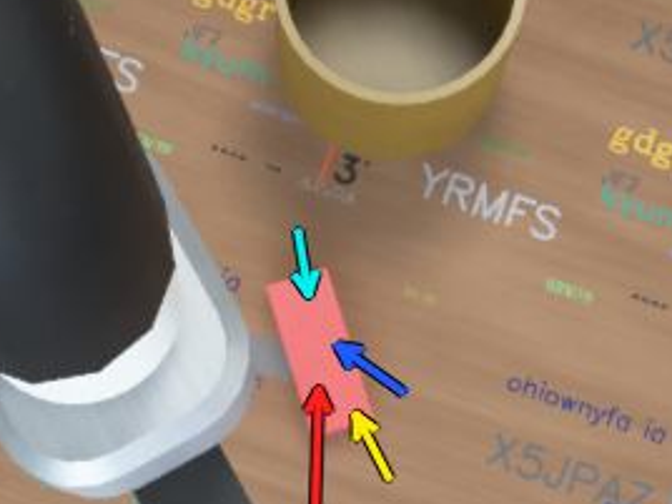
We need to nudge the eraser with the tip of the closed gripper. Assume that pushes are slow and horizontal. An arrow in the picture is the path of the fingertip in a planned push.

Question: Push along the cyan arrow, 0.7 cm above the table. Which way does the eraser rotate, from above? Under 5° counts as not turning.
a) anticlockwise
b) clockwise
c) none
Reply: c
